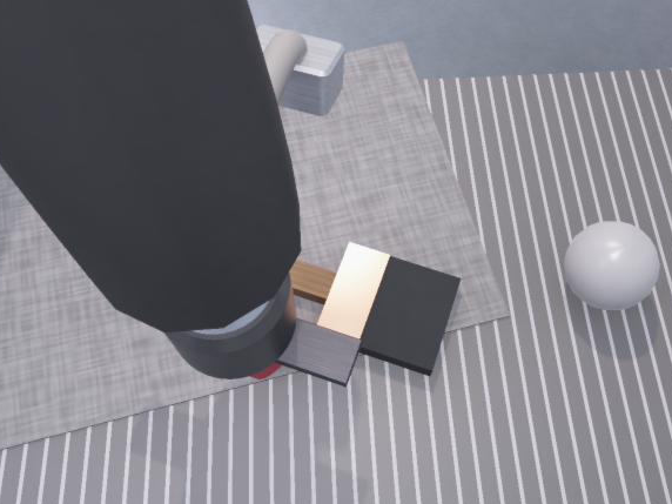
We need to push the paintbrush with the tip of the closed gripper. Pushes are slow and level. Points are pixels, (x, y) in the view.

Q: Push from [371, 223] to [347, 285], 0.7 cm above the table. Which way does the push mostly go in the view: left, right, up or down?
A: down

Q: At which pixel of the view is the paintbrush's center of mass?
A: [345, 293]

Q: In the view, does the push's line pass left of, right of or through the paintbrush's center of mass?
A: Through it

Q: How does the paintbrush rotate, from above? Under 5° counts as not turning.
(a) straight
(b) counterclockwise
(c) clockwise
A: a
